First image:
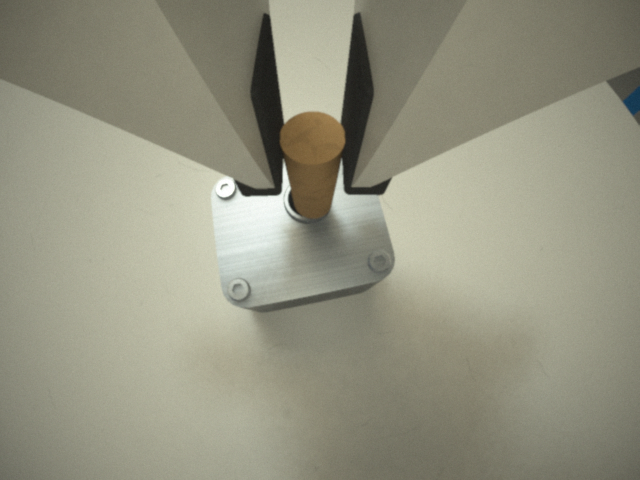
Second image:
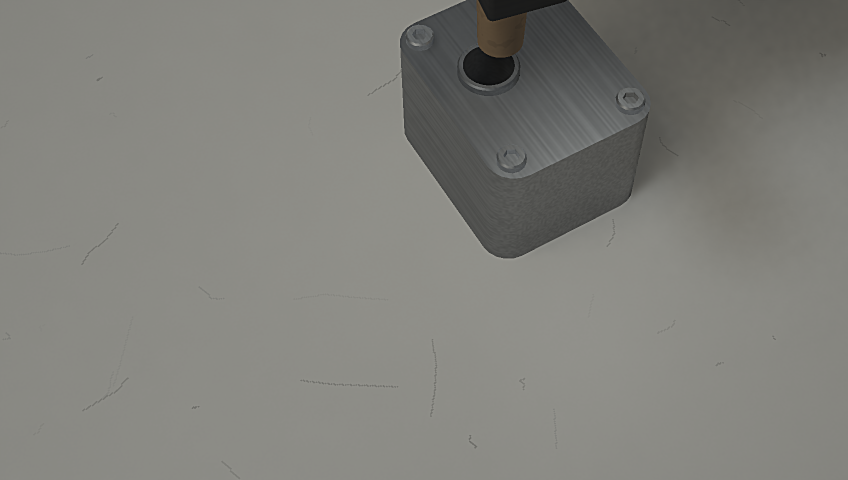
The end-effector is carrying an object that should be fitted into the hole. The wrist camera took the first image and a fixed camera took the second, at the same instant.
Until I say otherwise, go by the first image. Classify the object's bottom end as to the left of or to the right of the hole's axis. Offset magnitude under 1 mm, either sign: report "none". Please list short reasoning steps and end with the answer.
Tip at (313, 200), hole at (307, 198)
Gap along the axis ≈ 5.9 mm
Pushed straight in, it lands at (313, 208)
Its miss has a component of 5.2 px to the right
Scale that way ≈ 3.3 px/mm
Offset = 5.2 / 3.3 = 1.6 mm
=> Right

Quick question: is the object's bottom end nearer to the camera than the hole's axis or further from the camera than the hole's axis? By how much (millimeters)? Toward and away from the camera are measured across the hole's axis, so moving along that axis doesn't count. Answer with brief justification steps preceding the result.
The first image: tip at (313, 200), hole at (307, 198)
The second image: tip at (500, 39), hole at (488, 65)
Let g be the gap along the axis, d the offset away from the first image's camera, and s the offset to the right in the first image
s ≈ 1.6 mm
In the first image it looks -0.8 mm out along the axis: 0.39 g + 0.92 d - 0.02 s = -0.8
In the second image it looks 5.9 mm out along the axis: 0.65 g - 0.31 d + 0.7 s = 5.9
Solving: g = 5.8 mm, d = -3.3 mm
=> Nearer, 3.3 mm
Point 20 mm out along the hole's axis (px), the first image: (306, 166)
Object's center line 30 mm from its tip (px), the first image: (312, 142)
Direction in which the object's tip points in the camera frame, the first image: [-0.02, 0.27, 0.96]
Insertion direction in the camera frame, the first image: [-0.02, 0.27, 0.96]
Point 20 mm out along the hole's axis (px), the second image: (491, 6)
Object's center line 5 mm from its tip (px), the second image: (501, 25)
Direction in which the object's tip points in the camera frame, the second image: [0.02, 0.53, 0.85]
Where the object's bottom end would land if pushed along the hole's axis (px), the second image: (499, 56)

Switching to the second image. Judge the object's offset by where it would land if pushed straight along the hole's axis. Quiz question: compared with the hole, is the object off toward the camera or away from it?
Away from it

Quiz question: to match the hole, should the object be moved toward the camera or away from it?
Toward it
